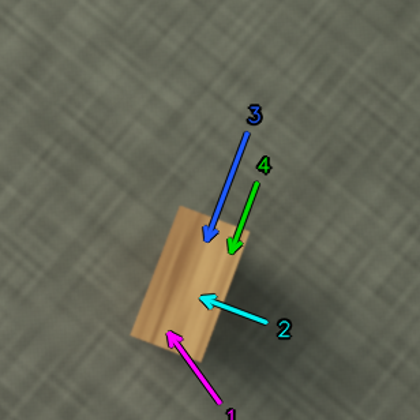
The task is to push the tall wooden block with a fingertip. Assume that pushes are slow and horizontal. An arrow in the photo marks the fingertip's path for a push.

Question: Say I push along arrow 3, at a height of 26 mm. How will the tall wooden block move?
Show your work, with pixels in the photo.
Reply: The push goes from (247, 133) to (206, 239).
In the photo, it goes mostly down.
The center of mass is at (188, 288).
The push's line passes through the center of mass.
Pushing down, through the center of mass, slides it with almost no turn.
Answer: It slides along with almost no turn.
